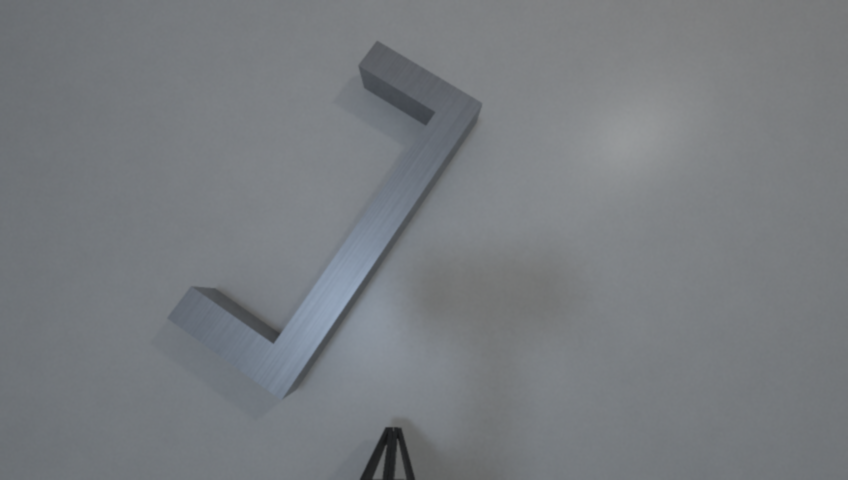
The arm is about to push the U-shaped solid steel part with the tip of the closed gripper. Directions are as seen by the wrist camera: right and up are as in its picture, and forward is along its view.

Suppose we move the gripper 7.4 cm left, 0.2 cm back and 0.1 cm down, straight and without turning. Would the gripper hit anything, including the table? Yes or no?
No

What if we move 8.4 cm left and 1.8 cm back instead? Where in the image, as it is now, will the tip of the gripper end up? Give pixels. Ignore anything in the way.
(140, 458)
